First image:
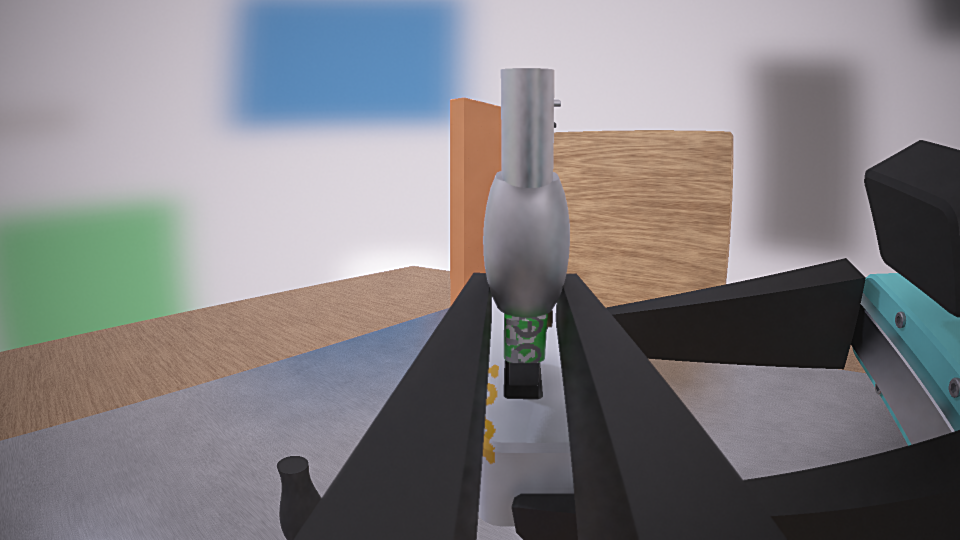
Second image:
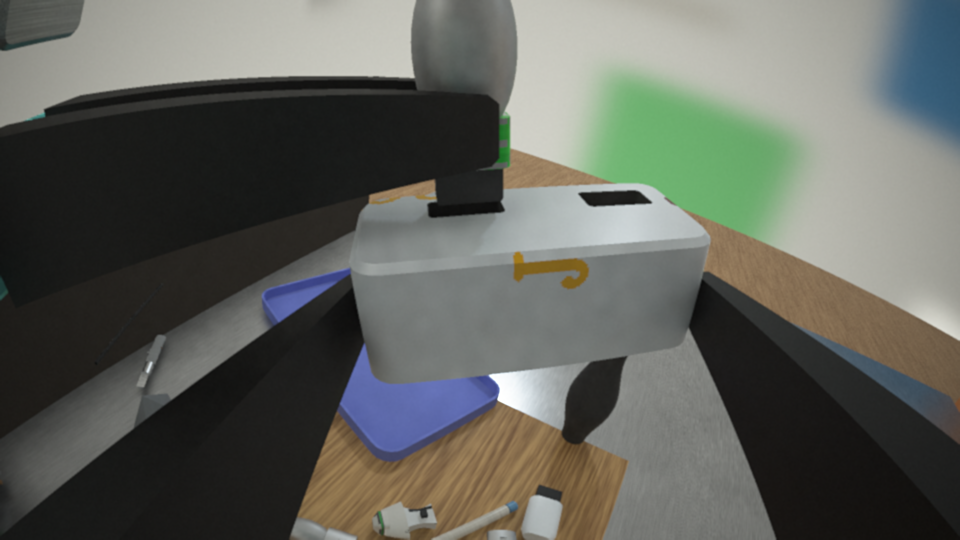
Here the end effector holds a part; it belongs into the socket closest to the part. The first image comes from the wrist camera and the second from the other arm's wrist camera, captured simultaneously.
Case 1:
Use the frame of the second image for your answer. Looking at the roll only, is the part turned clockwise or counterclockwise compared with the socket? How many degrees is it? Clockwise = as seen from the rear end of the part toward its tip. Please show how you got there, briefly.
Across its tip, its midline runs from [437, 200] to [499, 195]
Matched to the socket, that would run from [437, 200] to [499, 195]
So it's rolled about 0°
So: 0°

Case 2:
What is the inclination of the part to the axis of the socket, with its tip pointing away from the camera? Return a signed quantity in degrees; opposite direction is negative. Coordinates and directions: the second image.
0

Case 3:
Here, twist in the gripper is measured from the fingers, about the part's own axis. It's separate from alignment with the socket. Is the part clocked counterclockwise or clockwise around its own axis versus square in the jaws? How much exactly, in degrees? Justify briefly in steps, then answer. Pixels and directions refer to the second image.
Across its tip, its midline runs from [437, 200] to [499, 195]
Square in the fingers, that would run from [437, 200] to [499, 195]
So it's rolled about 0°
So: 0°

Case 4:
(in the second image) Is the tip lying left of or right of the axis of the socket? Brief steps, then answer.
Tip at [468, 197], socket at [465, 207]
Gap along the axis ≈ 2.0 mm
Pushed straight in, it lands at [469, 206]
Its miss has a component of 3.8 px right
Scale that way ≈ 4.9 px/mm
Offset = 3.8 / 4.9 = 0.8 mm
So: Right
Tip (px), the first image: [522, 368]
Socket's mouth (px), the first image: [522, 377]
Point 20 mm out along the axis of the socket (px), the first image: [525, 298]
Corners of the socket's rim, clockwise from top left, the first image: [505, 358], [539, 359], [542, 398], [504, 398]
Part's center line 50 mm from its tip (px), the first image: [527, 139]
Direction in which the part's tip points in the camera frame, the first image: [0.02, 0.92, 0.39]
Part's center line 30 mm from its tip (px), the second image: [464, 47]
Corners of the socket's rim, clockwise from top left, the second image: [427, 202], [497, 197], [505, 212], [429, 217]
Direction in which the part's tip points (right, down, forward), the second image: [0.02, 0.86, 0.51]
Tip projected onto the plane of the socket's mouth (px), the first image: [522, 375]

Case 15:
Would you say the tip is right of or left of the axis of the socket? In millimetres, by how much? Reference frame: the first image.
Left, 0.1 mm
